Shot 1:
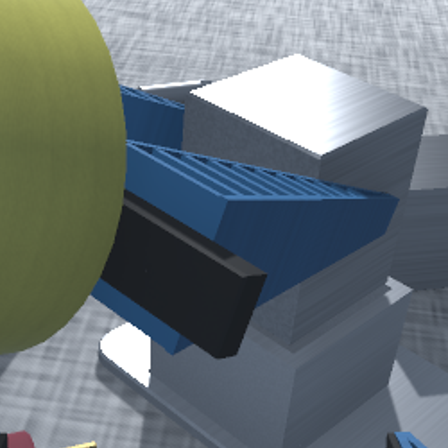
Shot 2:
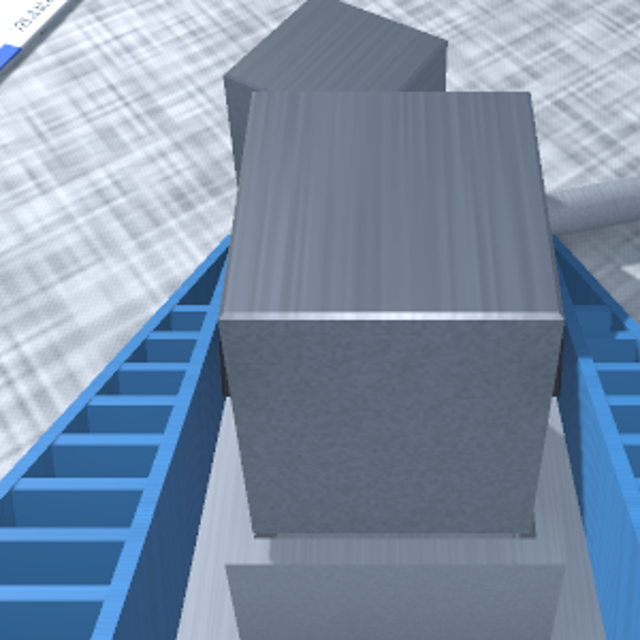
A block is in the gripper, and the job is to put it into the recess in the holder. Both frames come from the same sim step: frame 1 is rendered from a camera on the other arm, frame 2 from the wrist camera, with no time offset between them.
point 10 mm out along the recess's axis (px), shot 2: [395, 381]
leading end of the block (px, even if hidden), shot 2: [391, 413]
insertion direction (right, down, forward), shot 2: [0.00, 0.77, 0.64]
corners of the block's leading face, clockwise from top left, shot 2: [279, 313], [503, 313], [524, 531], [258, 531]
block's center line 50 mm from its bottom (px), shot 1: [303, 126]
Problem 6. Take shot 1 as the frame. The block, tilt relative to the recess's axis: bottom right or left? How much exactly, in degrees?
0°
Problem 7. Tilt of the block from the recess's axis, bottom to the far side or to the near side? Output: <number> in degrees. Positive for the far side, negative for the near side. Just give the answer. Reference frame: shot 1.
0
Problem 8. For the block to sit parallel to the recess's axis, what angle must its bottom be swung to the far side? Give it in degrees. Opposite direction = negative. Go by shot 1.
0
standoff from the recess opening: 1.7 mm
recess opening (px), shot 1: [284, 282]
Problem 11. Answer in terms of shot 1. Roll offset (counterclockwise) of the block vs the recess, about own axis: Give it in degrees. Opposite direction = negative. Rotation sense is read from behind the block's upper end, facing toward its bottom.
0
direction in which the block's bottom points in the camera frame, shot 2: [0.00, 0.77, 0.64]
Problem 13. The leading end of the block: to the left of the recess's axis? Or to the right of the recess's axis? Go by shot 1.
left
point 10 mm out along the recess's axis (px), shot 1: [288, 255]
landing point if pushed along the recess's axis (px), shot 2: [391, 418]
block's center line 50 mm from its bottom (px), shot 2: [391, 225]
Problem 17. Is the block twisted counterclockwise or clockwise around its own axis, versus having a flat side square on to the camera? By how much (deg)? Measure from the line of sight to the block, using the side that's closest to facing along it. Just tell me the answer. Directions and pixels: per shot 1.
clockwise, 36°
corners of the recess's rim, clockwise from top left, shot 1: [174, 276], [276, 223], [392, 288], [293, 354]
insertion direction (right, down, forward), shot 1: [-0.07, 0.81, 0.59]
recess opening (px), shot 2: [395, 413]
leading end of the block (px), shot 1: [280, 278]
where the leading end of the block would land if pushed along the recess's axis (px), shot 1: [280, 282]
